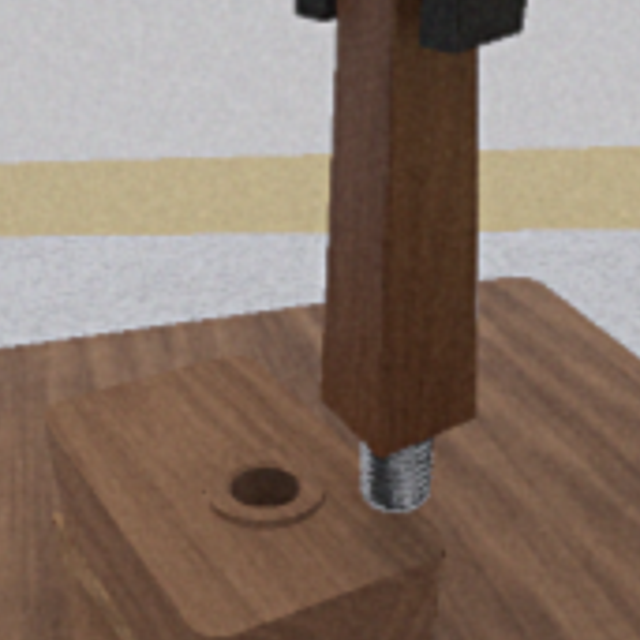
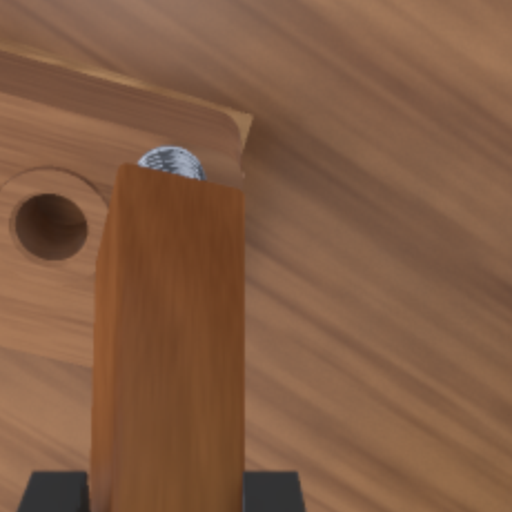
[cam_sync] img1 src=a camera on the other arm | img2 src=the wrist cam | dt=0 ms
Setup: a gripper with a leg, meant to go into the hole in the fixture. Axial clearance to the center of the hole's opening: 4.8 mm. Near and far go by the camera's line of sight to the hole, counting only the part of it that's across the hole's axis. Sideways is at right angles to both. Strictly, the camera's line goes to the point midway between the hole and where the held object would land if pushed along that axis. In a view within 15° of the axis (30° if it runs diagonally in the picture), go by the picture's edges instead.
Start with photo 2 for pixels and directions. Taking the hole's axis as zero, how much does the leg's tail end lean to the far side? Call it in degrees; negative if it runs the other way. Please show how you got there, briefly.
Tip at (169, 177)
50 mm back along its center line: (167, 307)
If it were straight, that would be at (152, 275)
The difference has a component of 26.6 px to the far side
At about 5.36 px/mm, that's 26.6 / 5.36 = 5.0 mm
Its tail end leans asin(5.0 / 50) = 6° that way, so its tip points to the near side
Answer: 6
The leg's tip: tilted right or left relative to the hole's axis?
Left
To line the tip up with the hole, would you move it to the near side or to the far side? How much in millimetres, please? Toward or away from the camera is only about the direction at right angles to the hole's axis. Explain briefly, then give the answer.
Photo 2: tip at (169, 177), hole at (50, 229)
Photo 1: tip at (395, 491), hole at (265, 483)
Let g be the gap along the axis, d the offset away from photo 2's camera, and s the offset to the right in photo 2
s ≈ 21.2 mm
In photo 2 it looks -21.3 mm out along the axis: 0.42 g + 0.9 d - 0.11 s = -21.3
In photo 1 it looks -2.4 mm out along the axis: 0.82 g - 0.22 d - 0.53 s = -2.4
Solving: g = 4.6 mm, d = -23.2 mm
Answer: Far side, 23.2 mm
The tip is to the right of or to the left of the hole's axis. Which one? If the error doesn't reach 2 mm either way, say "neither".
Right
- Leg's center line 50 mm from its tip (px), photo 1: (400, 294)
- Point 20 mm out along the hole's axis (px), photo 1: (263, 409)
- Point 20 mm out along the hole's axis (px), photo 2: (33, 265)
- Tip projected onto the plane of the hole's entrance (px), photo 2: (170, 170)
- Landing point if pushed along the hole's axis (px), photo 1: (394, 508)
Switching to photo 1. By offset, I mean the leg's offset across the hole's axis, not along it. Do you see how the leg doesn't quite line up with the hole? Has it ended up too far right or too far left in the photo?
It's ended up too far right.
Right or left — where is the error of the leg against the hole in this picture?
Right
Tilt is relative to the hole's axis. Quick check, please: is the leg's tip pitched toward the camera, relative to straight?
No
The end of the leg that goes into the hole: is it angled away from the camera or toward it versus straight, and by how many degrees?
Away from the camera, 7°
